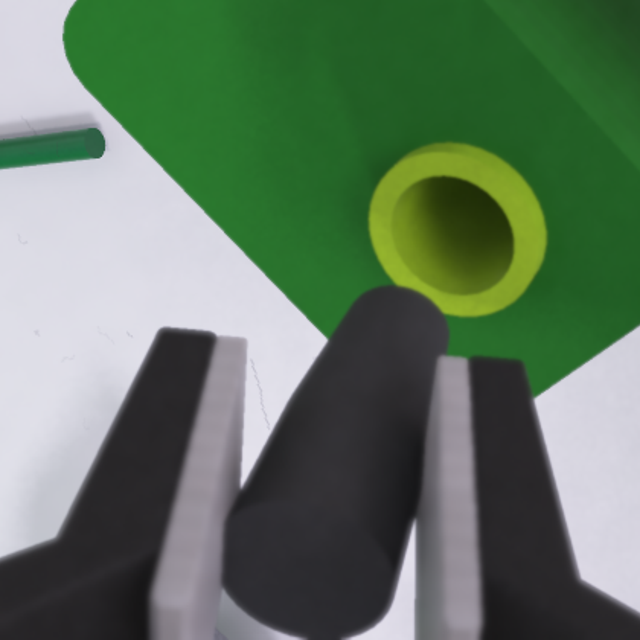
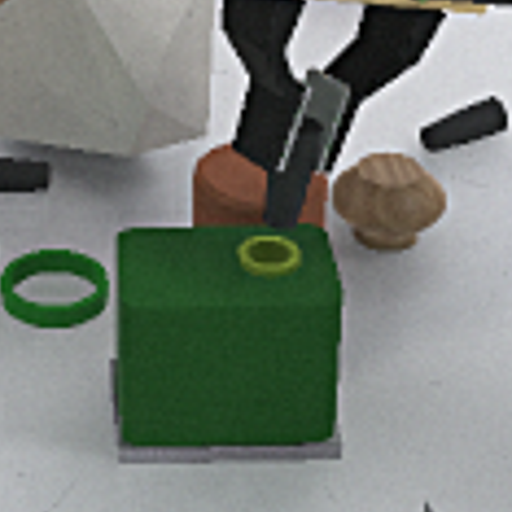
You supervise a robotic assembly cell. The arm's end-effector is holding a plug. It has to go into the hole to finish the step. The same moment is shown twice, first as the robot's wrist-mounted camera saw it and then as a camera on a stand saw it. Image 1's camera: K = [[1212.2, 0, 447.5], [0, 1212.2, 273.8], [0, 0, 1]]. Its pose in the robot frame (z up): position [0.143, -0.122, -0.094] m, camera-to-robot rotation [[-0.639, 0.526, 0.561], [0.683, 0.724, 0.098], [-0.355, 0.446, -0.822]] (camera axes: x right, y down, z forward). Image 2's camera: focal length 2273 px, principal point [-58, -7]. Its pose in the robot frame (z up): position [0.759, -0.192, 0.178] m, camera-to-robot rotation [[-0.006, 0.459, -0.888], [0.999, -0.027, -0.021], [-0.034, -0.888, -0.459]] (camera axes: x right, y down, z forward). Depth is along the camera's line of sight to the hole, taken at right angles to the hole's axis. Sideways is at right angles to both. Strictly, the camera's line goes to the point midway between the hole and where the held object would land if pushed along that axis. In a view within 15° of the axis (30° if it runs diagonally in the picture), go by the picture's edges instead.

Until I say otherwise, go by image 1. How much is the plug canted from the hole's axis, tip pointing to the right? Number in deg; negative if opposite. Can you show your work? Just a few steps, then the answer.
Tip at [397, 330]
30 mm back along its center line: [308, 559]
If it were straight, that would be at [234, 533]
The difference has a component of 73.4 px to the right
At about 14.08 px/mm, that's 73.4 / 14.08 = 5.2 mm
Its rear end leans asin(5.2 / 30) = 10° that way, so its tip points to the left
=> -10

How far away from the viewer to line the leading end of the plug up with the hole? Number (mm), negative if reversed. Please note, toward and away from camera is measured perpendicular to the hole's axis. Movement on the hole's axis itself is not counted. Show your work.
Image 1: tip at [397, 330], hole at [451, 236]
Image 2: tip at [279, 222], hole at [269, 252]
Let g be the gap along the axis, d the offset away from image 1's camera, and s the offset to the right in image 1
s ≈ 1.7 mm
In image 1 it looks 9.7 mm out along the axis: 0.55 g + 0.84 d - 0.01 s = 9.7
In image 2 it looks 8.7 mm out along the axis: 0.83 g - 0.53 d + 0.16 s = 8.7
Solving: g = 12.4 mm, d = 3.5 mm
=> -3.5

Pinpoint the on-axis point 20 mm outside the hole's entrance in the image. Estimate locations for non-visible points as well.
[368, 335]

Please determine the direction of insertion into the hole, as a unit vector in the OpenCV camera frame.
[0.35, -0.45, 0.82]

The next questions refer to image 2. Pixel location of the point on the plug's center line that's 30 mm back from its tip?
[299, 128]

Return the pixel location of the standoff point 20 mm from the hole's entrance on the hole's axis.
[271, 194]

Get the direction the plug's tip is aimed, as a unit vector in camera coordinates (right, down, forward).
[-0.13, 0.92, 0.37]

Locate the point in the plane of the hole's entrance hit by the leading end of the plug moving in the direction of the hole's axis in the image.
[278, 258]

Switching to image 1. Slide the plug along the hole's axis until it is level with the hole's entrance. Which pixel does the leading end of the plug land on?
[446, 270]

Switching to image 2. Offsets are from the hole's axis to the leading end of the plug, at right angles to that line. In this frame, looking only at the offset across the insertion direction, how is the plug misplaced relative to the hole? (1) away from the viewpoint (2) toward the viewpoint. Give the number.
2

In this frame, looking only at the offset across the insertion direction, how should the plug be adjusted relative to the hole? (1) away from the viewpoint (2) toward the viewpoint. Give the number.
1

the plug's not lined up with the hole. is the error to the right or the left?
to the right

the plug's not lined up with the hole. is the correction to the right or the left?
to the left

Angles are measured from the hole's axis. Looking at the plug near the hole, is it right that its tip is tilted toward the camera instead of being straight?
Yes

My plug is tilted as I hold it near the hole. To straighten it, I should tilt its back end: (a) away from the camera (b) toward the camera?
b
